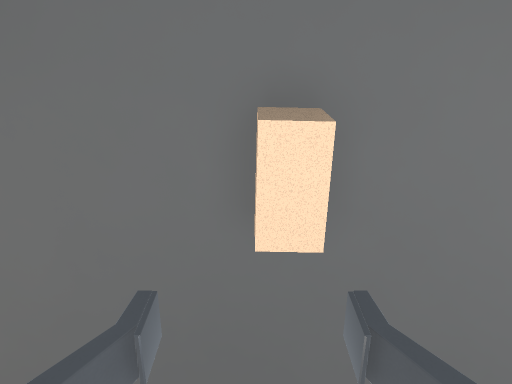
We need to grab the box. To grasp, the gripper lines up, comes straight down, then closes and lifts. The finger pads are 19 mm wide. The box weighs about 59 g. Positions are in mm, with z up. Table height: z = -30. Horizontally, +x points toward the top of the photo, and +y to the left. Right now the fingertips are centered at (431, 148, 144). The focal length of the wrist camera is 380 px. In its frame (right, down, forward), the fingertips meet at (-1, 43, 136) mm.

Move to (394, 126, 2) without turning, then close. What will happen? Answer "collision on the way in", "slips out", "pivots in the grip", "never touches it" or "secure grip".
secure grip

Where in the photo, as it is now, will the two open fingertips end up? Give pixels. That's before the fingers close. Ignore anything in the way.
(237, 229) and (326, 229)

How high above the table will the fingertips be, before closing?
32 mm

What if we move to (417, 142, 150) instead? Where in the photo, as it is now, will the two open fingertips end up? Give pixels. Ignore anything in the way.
(177, 357) and (363, 357)

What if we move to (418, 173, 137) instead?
(101, 329) and (272, 329)

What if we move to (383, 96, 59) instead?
(284, 286) and (392, 287)

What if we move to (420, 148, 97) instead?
(184, 269) and (321, 269)
